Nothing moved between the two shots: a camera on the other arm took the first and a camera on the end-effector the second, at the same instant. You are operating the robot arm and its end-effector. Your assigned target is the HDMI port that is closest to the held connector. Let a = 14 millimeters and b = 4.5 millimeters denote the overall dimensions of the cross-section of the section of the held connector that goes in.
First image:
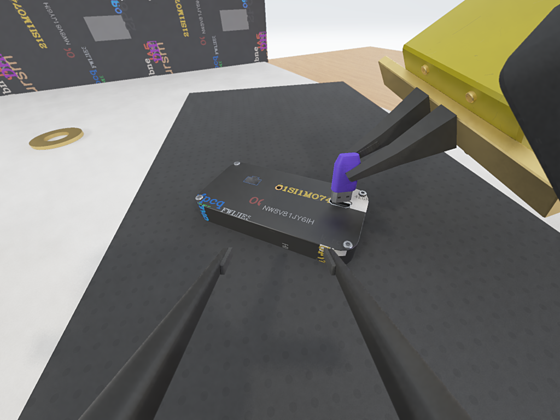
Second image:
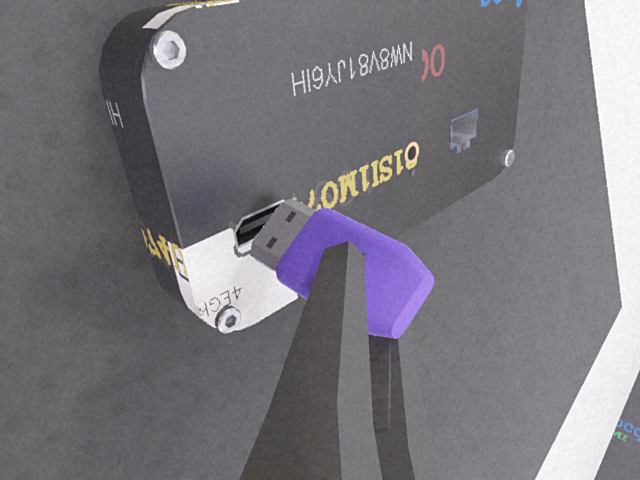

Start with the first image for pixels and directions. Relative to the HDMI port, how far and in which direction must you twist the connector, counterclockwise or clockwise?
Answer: Twist it 34° clockwise.
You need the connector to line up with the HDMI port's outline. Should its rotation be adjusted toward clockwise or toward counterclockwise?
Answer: It should be adjusted toward clockwise.
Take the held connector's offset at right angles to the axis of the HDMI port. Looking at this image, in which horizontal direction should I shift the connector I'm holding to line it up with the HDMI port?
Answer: To the left.
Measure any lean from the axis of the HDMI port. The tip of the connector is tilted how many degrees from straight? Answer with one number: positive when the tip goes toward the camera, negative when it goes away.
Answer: +9°
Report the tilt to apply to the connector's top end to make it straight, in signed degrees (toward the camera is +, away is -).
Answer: +9°
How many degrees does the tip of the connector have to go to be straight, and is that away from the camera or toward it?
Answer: 9°, away from the camera
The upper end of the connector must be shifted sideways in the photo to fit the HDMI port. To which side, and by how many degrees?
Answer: Right, 2°
